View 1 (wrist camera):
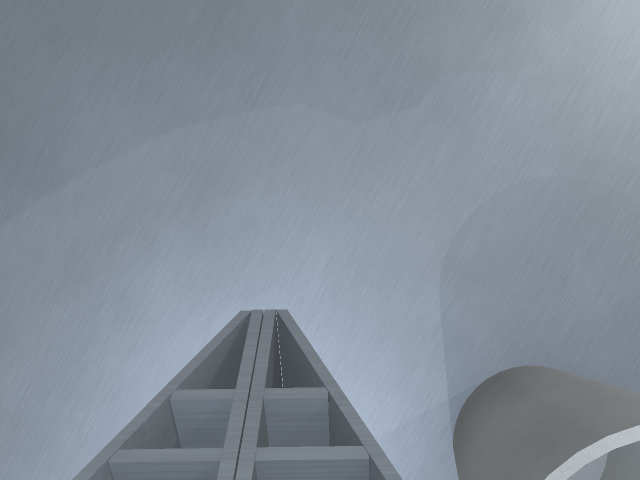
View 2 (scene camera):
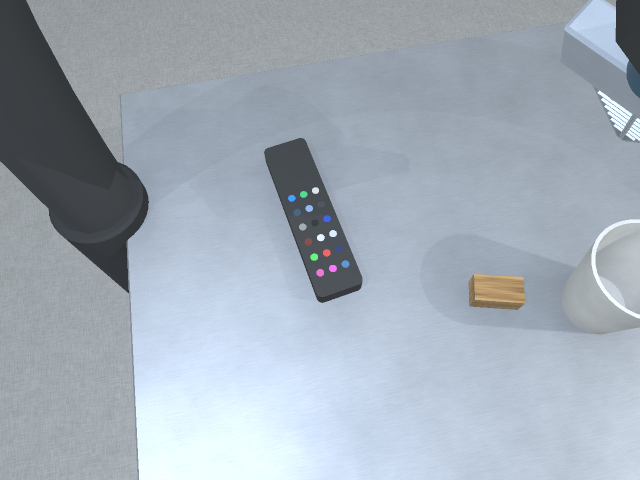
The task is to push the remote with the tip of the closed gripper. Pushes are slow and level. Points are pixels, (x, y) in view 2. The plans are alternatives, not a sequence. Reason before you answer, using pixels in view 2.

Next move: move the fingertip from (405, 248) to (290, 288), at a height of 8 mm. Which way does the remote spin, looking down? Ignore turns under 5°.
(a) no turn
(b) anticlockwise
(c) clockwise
Center of mass: (311, 216)
Looking along the push, its line passes 62 mm left of the center of mass.
Pushing on the left turns it clockwise.
Answer: c

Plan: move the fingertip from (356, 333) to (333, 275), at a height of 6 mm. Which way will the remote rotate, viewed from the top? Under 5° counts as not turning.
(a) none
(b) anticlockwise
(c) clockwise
Center of mass: (311, 216)
The line of the push goes through the center of mass.
That leaves almost no lever to turn it.
Answer: a

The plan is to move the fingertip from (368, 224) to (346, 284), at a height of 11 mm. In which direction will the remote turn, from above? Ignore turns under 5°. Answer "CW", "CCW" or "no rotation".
Center of mass: (311, 216)
Looking along the push, its line passes 54 mm left of the center of mass.
Pushing on the left turns it clockwise.
Answer: CW

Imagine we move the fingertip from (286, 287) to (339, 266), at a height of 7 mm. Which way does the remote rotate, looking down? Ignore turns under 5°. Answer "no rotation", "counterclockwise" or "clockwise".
Center of mass: (311, 216)
Looking along the push, its line passes 57 mm right of the center of mass.
Pushing on the right turns it counterclockwise.
Answer: counterclockwise

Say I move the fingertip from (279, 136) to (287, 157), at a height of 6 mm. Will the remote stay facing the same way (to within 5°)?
Center of mass: (311, 216)
The line of the push goes through the center of mass.
That leaves almost no lever to turn it.
Answer: Yes
